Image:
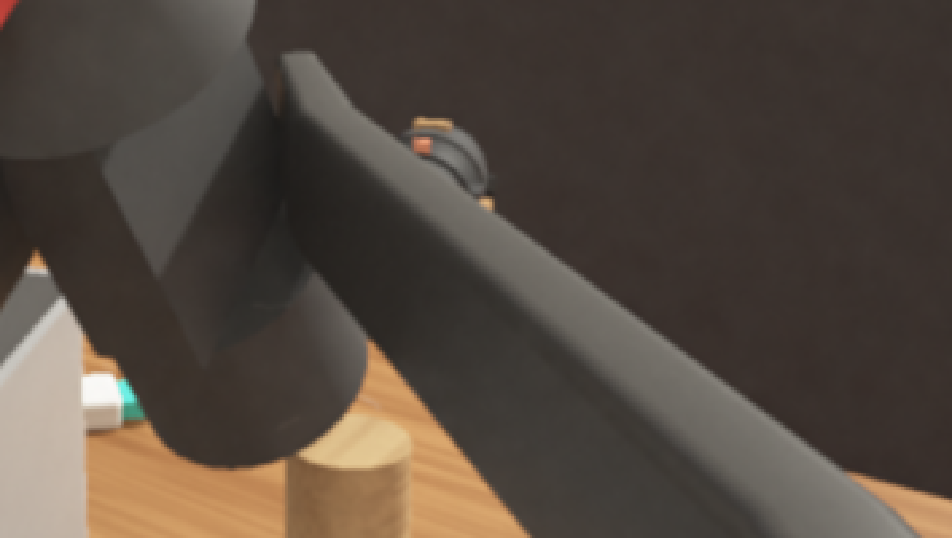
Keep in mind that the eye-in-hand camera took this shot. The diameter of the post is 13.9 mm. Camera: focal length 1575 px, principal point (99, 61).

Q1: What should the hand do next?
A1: Swing the held piece's top 17° right and 28° away from the camera, pivoting on its leading end. Shift the held piece 10 mm right and 4 mm away from the camera. Then guide it straight on.
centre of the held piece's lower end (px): (254, 372)
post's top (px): (348, 439)
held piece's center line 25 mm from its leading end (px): (178, 213)
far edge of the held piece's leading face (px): (241, 289)
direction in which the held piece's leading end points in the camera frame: [0.36, 0.74, 0.57]
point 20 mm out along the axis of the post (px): (350, 267)
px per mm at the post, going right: 9.1
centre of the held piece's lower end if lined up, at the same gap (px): (349, 360)
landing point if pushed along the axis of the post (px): (254, 453)
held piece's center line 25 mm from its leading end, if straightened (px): (254, 147)
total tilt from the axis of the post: 32°
